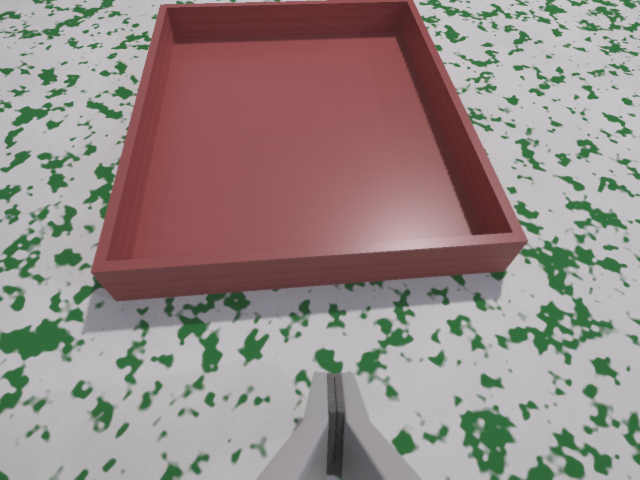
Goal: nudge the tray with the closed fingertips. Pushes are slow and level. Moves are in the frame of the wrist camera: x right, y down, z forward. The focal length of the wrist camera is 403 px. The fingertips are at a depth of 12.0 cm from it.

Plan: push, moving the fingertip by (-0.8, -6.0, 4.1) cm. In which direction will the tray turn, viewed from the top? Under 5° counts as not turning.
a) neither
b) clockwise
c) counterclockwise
a

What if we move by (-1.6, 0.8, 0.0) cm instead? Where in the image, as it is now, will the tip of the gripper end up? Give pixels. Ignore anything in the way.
(278, 427)

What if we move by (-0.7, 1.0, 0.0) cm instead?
(307, 435)

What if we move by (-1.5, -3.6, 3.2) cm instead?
(289, 270)
